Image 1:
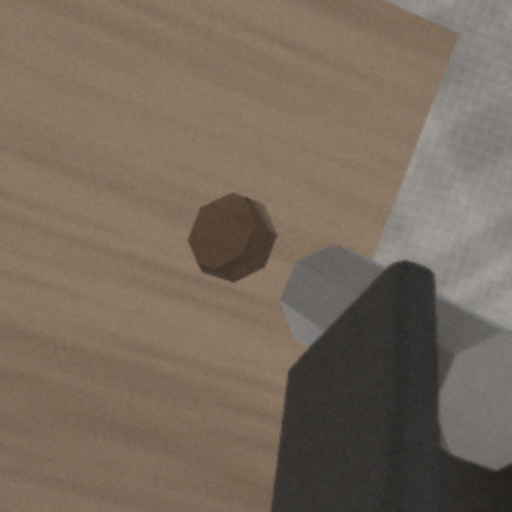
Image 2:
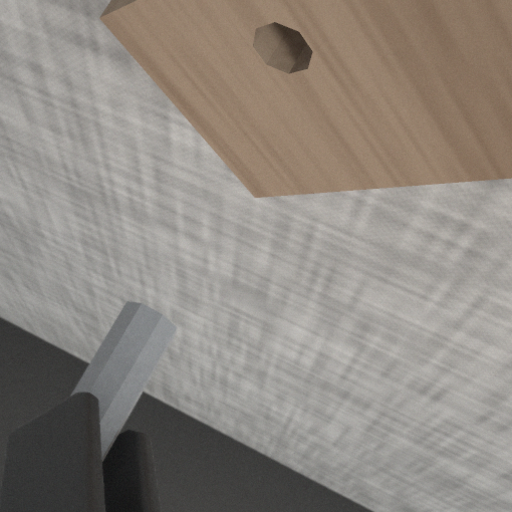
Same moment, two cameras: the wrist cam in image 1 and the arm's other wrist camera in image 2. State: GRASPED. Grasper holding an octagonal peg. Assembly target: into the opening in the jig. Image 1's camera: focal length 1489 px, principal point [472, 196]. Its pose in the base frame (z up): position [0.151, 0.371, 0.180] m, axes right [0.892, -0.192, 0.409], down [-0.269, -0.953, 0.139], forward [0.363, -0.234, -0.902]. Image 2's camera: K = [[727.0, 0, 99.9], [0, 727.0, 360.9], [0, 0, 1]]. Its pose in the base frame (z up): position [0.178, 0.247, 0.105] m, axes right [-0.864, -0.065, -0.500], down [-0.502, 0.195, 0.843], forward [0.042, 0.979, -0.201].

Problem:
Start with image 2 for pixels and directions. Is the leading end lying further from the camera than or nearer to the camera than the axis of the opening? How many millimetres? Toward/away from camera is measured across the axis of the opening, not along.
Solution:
3 mm further
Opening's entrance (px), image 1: [233, 237]
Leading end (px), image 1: [332, 297]
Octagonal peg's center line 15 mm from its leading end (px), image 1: [406, 344]
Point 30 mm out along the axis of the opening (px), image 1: [328, 296]
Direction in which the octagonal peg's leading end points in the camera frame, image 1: [-0.41, -0.14, 0.90]
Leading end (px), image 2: [151, 317]
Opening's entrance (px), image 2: [282, 48]
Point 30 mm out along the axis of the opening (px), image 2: [180, 220]
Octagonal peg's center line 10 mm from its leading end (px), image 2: [114, 381]
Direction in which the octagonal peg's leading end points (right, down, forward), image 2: [0.50, -0.84, 0.20]
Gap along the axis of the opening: 43 mm
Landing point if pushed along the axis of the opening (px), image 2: [293, 74]
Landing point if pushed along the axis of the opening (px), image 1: [194, 212]
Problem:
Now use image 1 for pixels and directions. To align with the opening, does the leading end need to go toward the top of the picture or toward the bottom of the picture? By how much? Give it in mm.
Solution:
3 mm down
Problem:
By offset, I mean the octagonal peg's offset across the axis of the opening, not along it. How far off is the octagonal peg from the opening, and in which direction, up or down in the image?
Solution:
3 mm up
